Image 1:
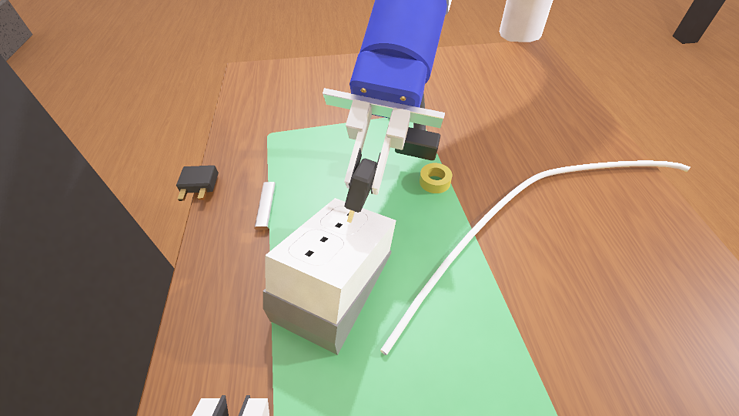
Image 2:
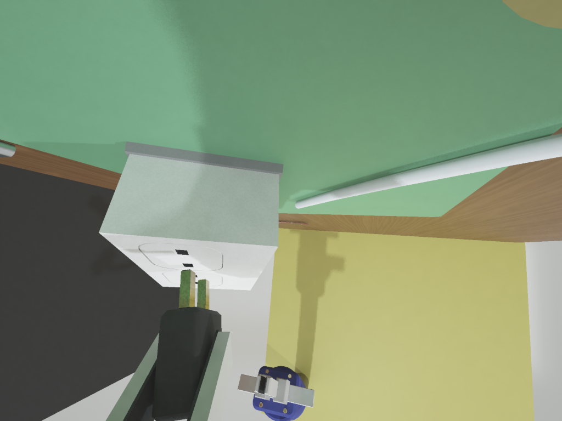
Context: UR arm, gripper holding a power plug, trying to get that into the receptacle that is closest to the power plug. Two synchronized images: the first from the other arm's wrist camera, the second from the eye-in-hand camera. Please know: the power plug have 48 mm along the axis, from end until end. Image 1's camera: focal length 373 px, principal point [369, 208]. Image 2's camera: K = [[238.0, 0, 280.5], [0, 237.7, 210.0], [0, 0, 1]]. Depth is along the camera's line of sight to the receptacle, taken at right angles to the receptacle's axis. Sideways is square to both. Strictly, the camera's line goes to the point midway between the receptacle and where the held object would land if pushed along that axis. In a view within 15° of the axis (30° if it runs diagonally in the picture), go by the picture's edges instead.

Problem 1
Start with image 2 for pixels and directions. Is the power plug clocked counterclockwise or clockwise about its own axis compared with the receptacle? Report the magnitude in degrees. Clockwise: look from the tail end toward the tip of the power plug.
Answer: counterclockwise, 13°
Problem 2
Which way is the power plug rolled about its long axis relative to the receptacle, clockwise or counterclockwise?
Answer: counterclockwise
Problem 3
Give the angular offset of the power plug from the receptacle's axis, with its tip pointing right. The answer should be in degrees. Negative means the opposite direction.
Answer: -8
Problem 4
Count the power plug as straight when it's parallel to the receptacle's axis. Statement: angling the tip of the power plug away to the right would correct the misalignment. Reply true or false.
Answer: true
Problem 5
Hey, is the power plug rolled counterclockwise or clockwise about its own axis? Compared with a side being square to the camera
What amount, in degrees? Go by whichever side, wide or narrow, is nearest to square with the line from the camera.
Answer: counterclockwise, 18°
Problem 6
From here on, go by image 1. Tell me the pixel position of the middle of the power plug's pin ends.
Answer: [352, 214]
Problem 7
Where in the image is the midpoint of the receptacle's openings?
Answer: [344, 219]
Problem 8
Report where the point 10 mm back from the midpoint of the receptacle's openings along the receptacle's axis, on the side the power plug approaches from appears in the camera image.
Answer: [345, 210]
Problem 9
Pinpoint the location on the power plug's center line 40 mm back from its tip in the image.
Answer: [363, 176]
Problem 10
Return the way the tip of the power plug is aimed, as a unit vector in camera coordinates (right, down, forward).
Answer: [-0.25, 0.79, 0.55]
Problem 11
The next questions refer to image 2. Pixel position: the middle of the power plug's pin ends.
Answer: [196, 275]
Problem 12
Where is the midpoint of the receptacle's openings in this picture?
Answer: [185, 259]
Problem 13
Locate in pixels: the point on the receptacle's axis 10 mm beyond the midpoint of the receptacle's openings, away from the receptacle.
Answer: [181, 280]
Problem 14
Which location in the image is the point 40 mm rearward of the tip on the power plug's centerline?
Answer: [193, 379]
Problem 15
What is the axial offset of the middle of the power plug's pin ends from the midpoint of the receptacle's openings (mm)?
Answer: 8 mm
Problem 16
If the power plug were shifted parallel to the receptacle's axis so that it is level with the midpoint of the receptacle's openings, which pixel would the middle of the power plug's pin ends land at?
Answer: [199, 259]
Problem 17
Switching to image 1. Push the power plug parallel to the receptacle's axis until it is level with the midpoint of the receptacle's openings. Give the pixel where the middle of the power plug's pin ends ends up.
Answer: [351, 221]
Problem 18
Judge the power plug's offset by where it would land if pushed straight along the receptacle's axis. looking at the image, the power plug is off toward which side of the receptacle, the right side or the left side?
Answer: the right side
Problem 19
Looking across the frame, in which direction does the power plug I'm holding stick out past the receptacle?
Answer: To the right.
